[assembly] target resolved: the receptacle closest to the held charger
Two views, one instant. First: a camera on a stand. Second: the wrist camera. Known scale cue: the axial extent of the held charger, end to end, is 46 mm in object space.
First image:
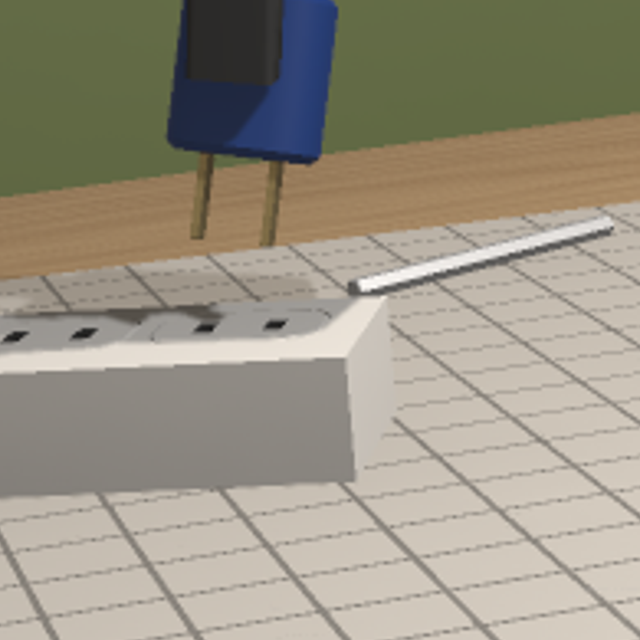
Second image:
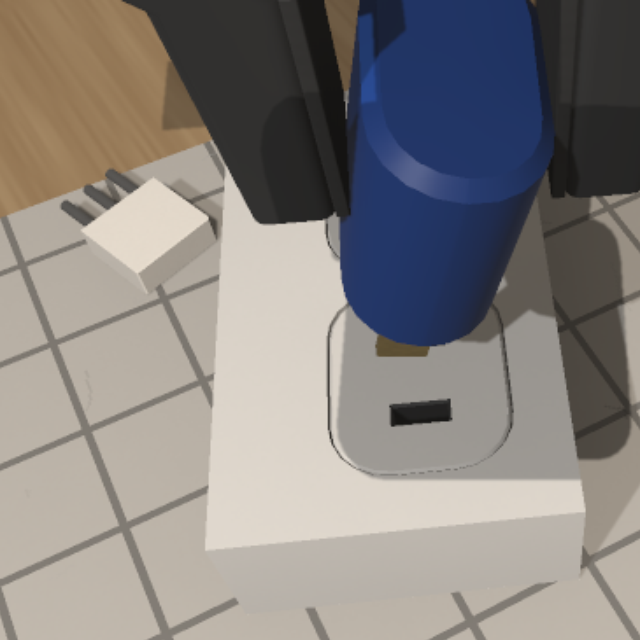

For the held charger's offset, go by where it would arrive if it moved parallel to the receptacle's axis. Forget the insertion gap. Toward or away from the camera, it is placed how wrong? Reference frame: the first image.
Too much toward the camera

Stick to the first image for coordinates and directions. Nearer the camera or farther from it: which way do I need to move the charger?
Farther from it.

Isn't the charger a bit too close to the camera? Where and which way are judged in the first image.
Yes

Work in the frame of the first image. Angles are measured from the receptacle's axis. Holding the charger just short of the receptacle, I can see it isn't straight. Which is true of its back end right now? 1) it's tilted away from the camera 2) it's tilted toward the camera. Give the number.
1

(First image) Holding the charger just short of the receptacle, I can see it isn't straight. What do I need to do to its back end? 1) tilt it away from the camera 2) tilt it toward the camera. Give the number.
2

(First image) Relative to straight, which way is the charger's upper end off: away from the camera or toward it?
Its upper end is off away from the camera.

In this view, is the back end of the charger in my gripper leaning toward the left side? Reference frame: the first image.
No

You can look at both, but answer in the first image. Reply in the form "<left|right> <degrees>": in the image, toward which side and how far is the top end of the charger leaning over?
right 12
